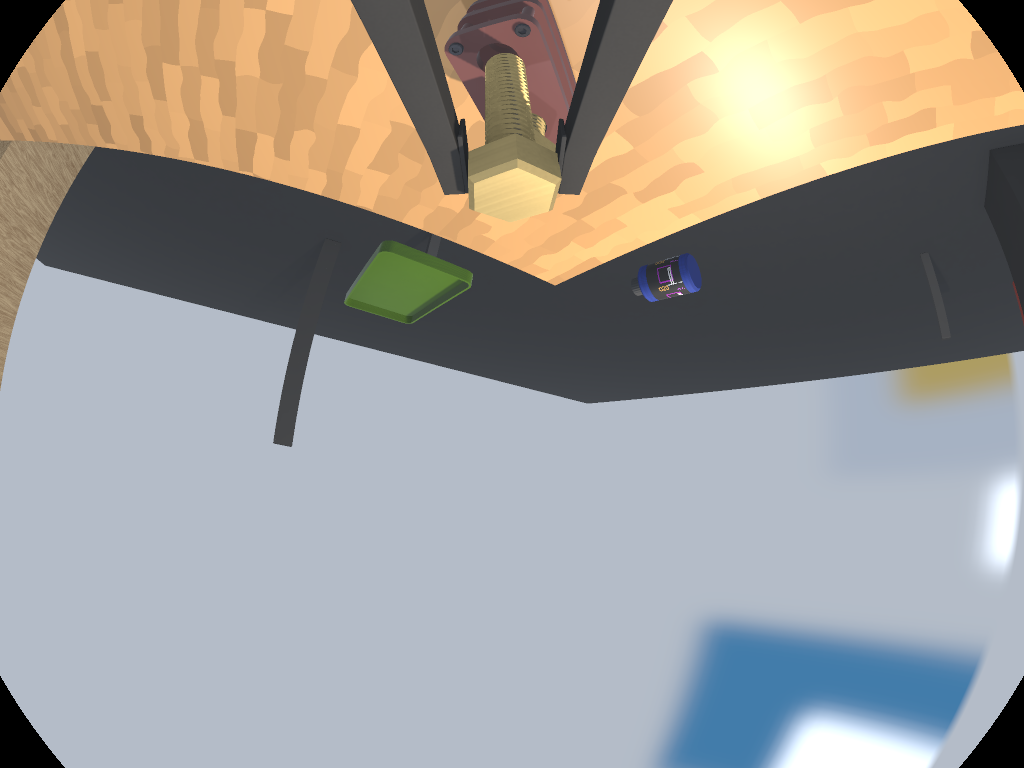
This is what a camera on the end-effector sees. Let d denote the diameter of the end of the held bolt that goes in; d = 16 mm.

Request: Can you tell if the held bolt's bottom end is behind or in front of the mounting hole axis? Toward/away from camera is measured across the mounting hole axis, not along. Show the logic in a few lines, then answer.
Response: Tip at (505, 67), mounting hole at (497, 60)
Gap along the axis ≈ 2.4 mm
Pushed straight in, it lands at (505, 65)
Its miss has a component of 2.7 px away from the viewer
Scale that way ≈ 1.99 px/mm
Offset = 2.7 / 1.99 = 1.4 mm
Final answer: Behind
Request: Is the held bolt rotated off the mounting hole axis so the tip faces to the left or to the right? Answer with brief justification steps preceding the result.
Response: Tip at (505, 67)
50 mm back along its center line: (510, 145)
If it were straight, that would be at (483, 141)
The difference has a component of 26.7 px to the right
At about 3.23 px/mm, that's 26.7 / 3.23 = 8.3 mm
Its rear end leans asin(8.3 / 50) = 10° that way, so its tip points to the left
Final answer: Left
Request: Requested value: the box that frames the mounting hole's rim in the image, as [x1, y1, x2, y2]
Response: [476, 43, 519, 76]
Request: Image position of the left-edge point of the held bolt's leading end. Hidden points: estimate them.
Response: (486, 64)
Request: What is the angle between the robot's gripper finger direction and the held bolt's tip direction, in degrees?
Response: 96°
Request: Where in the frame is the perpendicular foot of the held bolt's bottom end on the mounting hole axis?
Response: (496, 62)
